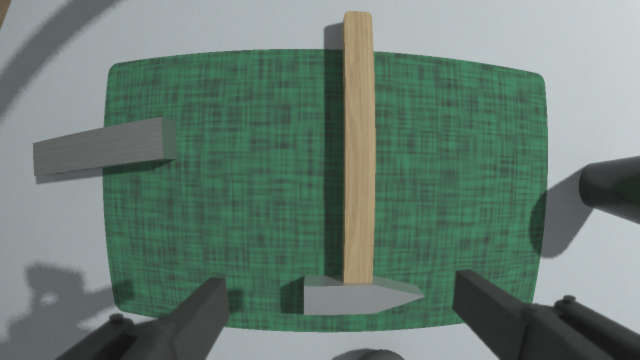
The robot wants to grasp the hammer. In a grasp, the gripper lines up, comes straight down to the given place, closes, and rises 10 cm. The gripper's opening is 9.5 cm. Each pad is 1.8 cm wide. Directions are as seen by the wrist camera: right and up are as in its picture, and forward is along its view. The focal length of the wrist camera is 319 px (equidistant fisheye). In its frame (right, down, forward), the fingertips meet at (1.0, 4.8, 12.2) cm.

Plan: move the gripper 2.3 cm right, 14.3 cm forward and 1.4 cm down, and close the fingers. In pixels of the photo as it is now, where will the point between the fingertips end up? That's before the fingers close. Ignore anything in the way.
(358, 253)

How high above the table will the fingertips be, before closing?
0.7 cm

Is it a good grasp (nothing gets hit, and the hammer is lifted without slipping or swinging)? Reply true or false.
true

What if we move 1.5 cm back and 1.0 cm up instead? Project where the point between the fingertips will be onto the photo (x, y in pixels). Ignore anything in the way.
(347, 289)

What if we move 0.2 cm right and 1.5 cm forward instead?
(345, 286)

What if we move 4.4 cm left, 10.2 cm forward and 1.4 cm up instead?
(271, 227)

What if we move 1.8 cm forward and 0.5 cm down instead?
(340, 295)

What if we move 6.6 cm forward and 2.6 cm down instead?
(335, 299)

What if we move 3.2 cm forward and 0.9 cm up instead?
(339, 258)

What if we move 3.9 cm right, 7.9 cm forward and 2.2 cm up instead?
(394, 220)
